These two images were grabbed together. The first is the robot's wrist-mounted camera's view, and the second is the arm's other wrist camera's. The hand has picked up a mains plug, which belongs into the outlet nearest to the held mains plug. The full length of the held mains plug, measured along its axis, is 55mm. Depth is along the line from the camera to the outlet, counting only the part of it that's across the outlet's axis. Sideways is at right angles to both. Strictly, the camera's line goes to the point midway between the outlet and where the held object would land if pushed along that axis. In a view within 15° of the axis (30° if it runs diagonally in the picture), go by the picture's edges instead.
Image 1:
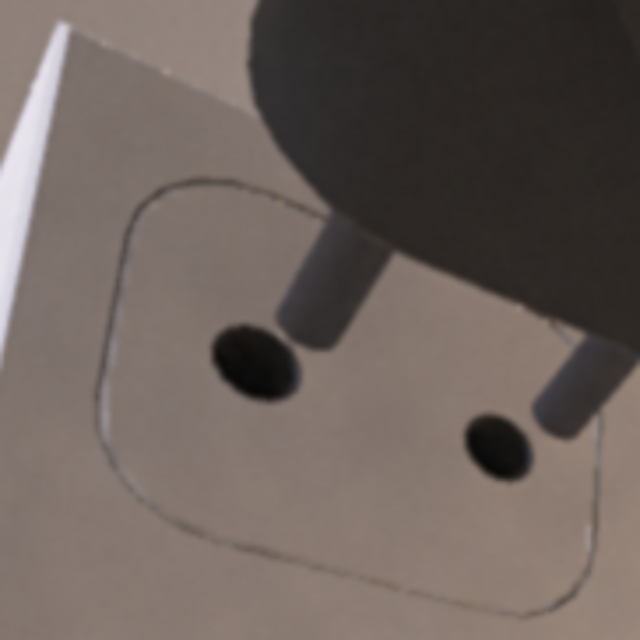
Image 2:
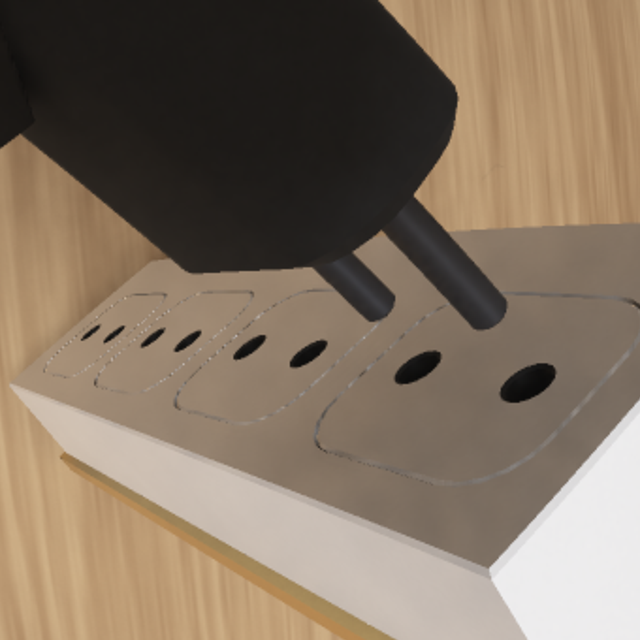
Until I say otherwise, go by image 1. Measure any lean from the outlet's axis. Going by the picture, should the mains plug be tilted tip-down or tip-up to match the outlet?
tip-up

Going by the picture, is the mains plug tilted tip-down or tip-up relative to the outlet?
tip-down

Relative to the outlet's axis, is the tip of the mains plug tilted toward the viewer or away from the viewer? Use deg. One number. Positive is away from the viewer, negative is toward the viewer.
-11

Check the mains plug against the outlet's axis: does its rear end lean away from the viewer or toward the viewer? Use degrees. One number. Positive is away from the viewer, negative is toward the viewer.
+11

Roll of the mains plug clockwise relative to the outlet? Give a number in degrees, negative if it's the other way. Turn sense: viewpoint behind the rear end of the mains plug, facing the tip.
0

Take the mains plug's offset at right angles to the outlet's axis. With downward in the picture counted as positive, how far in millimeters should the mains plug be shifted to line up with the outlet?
-1.0 mm
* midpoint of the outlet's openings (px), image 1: (386, 408)
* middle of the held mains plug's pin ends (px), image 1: (437, 379)
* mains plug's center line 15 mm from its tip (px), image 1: (528, 252)
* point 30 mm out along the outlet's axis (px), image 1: (570, 228)
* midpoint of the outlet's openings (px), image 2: (468, 374)
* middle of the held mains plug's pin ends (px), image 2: (433, 312)
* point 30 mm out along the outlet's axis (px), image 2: (322, 139)
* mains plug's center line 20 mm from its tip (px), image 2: (306, 183)
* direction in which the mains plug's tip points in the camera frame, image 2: [0.70, 0.52, 0.50]
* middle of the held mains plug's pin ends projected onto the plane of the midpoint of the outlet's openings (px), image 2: (467, 370)
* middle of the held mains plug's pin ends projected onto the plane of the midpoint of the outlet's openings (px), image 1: (396, 418)
